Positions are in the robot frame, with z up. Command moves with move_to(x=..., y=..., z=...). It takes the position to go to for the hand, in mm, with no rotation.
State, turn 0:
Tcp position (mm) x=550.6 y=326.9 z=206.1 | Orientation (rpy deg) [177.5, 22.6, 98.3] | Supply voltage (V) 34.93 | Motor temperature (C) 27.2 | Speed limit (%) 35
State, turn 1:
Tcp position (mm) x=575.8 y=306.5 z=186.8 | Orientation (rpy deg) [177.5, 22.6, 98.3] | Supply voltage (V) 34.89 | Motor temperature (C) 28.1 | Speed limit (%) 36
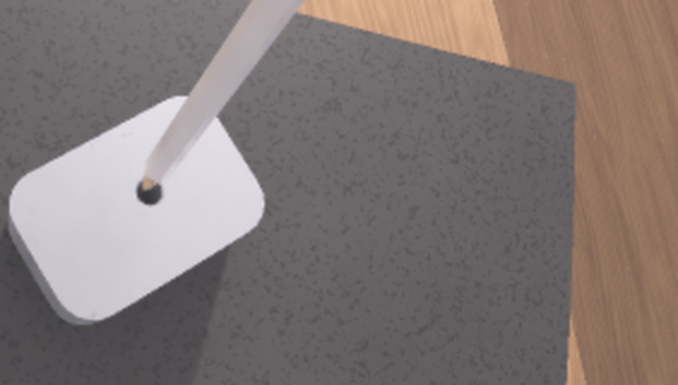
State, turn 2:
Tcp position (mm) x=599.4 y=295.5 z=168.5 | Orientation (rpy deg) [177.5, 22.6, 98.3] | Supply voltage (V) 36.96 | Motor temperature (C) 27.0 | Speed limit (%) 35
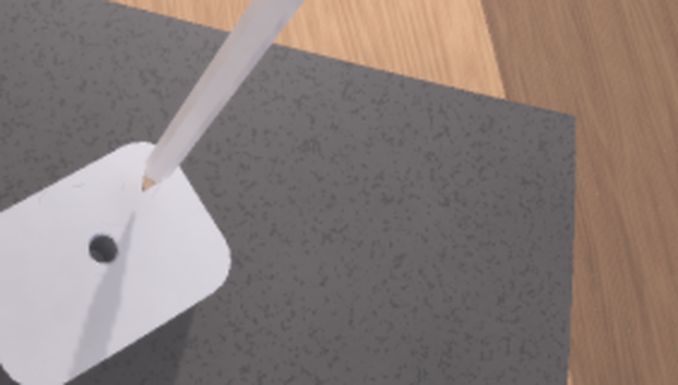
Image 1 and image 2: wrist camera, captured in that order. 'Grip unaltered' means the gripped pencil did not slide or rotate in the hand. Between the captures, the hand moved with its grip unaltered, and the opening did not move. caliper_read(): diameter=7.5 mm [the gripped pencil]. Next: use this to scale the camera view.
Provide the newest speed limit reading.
35%
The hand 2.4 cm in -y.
move_to(x=599.4, y=271.5, z=168.5)
